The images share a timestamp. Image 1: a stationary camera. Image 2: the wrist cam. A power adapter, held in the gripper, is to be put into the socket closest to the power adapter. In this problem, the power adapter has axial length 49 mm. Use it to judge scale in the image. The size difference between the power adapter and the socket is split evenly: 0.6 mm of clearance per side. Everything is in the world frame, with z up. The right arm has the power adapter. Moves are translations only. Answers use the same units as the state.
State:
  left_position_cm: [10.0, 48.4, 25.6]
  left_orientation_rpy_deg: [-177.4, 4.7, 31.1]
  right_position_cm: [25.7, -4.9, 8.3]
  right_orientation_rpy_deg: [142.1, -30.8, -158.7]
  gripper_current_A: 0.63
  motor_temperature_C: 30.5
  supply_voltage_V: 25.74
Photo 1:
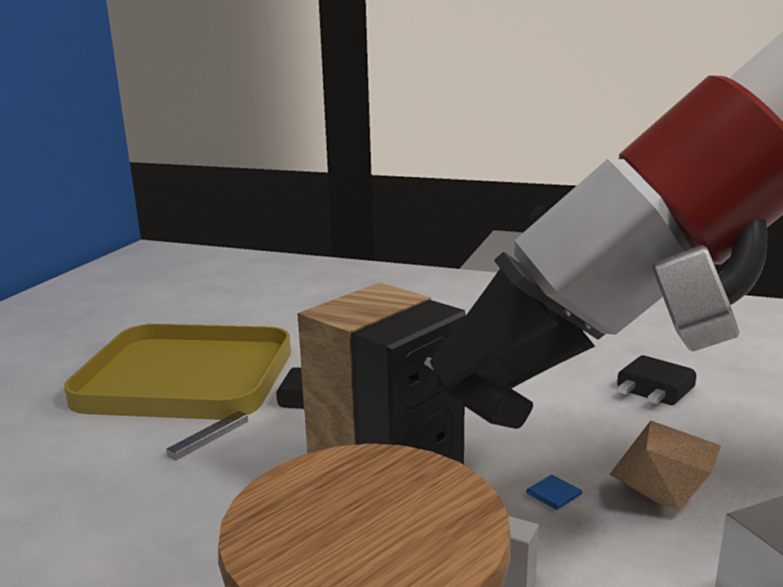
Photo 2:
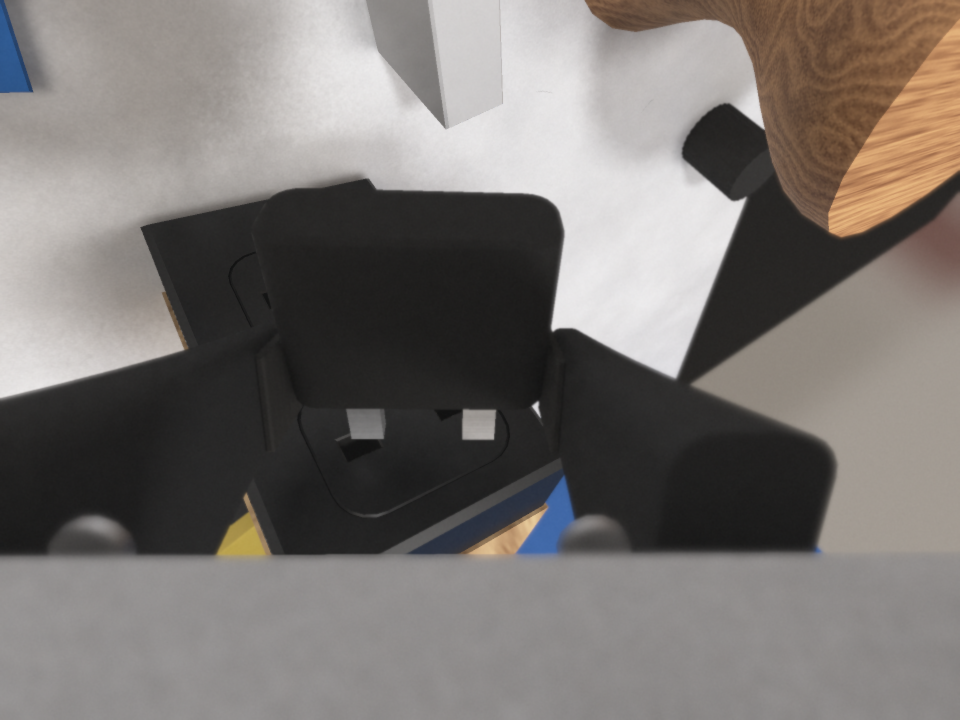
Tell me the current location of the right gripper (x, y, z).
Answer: [25.7, -4.9, 8.3]
